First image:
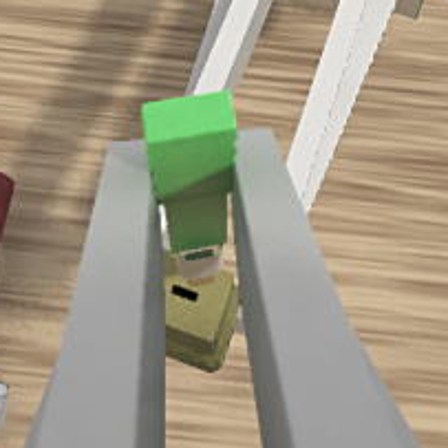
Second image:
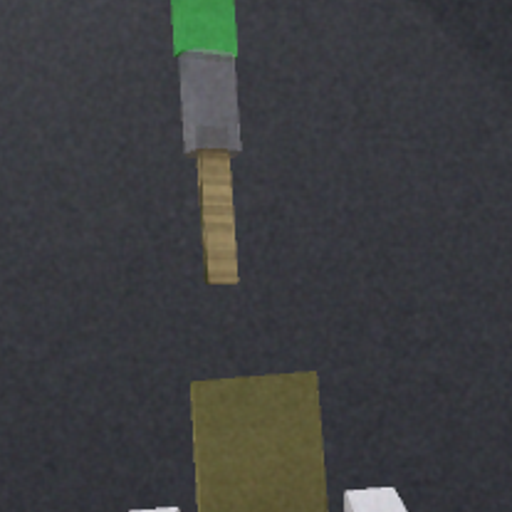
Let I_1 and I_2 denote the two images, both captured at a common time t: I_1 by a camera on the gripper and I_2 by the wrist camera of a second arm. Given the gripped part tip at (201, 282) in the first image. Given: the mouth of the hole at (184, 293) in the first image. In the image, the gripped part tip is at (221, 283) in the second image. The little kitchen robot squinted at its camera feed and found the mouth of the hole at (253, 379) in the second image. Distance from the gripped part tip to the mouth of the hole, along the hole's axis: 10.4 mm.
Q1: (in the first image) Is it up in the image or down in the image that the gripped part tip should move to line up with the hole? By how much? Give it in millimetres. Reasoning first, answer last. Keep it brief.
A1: Tip at (201, 282), hole at (184, 293)
Gap along the axis ≈ 10.4 mm
Pushed straight in, it lands at (202, 296)
Its miss has a component of 3.0 px down in the image
Scale that way ≈ 6.97 px/mm
Offset = 3.0 / 6.97 = 0.4 mm
=> up, 0.4 mm

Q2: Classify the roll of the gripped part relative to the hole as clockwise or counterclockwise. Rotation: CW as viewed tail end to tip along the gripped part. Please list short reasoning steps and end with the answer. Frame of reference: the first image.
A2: Across its tip, its midline runs from (188, 284) to (213, 279)
Matched to the hole, that would run from (189, 277) to (213, 286)
So it's rolled about 29° counterclockwise
=> counterclockwise
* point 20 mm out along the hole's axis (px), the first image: (180, 264)
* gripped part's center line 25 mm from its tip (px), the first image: (198, 241)
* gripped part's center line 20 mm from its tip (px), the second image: (209, 104)
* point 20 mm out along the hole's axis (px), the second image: (240, 195)
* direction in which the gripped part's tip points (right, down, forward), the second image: [0.09, 0.98, -0.20]
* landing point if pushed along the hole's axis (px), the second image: (228, 381)

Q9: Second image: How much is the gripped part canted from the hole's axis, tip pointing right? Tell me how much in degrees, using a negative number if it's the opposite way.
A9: 0
